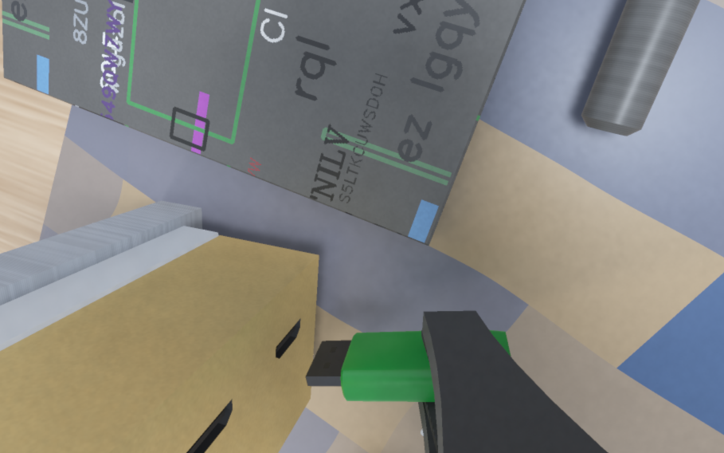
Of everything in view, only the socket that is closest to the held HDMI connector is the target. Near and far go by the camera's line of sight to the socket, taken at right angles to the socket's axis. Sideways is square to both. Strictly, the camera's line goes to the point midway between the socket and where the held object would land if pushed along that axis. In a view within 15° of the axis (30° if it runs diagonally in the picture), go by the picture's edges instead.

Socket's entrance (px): (288, 339)
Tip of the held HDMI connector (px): (315, 365)
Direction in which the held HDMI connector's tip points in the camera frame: [-0.97, 0.09, 0.24]
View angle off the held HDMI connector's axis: 70°
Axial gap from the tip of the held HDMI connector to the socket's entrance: 8.3 mm
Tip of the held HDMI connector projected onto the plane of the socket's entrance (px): (284, 356)

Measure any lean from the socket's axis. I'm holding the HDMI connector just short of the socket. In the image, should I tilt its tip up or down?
Up

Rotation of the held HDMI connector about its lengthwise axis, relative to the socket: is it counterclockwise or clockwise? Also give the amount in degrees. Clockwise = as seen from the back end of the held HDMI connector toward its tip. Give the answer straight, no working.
Counterclockwise, 3°
